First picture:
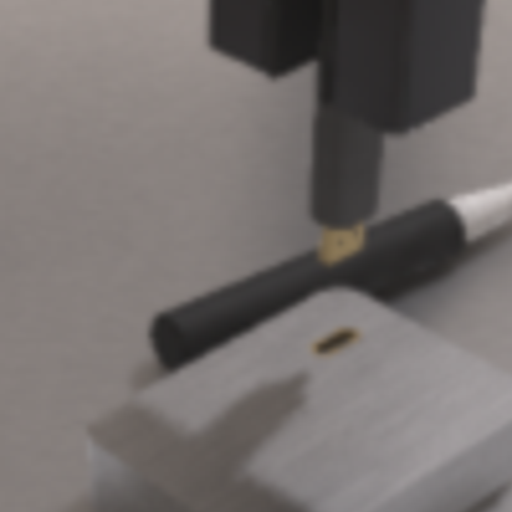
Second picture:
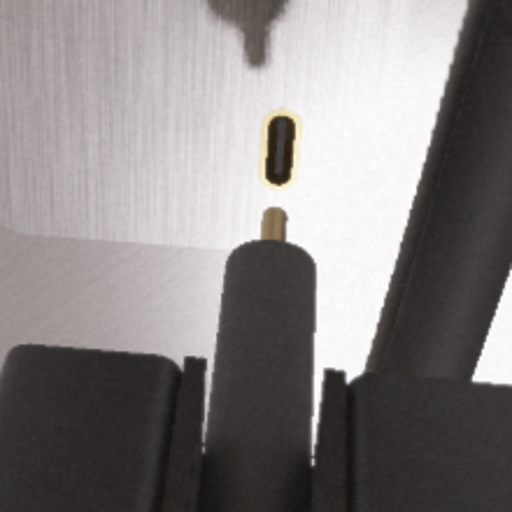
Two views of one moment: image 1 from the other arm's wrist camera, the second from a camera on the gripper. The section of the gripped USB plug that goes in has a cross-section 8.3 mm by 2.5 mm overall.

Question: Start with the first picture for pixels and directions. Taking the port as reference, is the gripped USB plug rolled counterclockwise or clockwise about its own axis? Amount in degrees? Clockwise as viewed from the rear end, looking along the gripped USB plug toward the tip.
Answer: 0°
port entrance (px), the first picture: (335, 341)
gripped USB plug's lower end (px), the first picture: (341, 253)
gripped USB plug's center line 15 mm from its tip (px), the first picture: (346, 168)
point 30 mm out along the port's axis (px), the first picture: (346, 177)
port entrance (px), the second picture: (280, 150)
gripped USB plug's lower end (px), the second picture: (273, 240)
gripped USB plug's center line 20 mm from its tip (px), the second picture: (263, 377)
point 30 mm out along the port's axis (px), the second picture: (266, 328)
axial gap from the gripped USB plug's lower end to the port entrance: 16.7 mm
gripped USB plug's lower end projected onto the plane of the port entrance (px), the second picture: (280, 149)
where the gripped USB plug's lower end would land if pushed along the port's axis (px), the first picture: (335, 342)
